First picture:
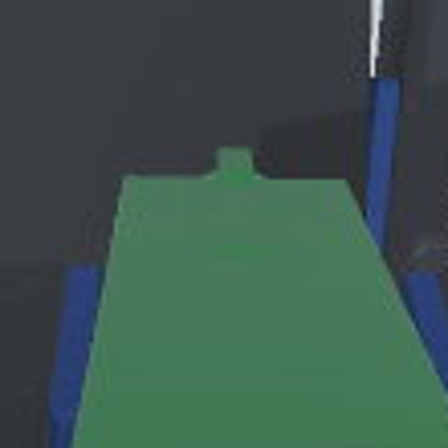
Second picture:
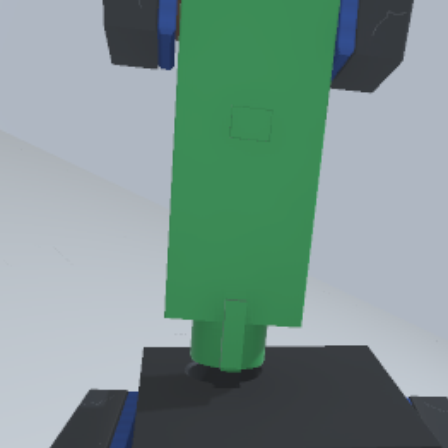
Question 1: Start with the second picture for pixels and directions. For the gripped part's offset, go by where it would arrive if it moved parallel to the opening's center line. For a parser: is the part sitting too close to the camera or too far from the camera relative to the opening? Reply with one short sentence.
It is too close to the camera.
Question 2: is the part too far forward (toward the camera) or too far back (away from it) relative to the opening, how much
too far forward, 5 mm
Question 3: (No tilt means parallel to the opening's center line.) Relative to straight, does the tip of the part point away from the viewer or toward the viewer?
toward
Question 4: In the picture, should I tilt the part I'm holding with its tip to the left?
No
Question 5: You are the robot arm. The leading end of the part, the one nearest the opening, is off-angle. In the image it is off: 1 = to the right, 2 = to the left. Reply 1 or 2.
2
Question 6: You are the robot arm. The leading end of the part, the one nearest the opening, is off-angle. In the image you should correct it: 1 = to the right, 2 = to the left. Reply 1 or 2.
1
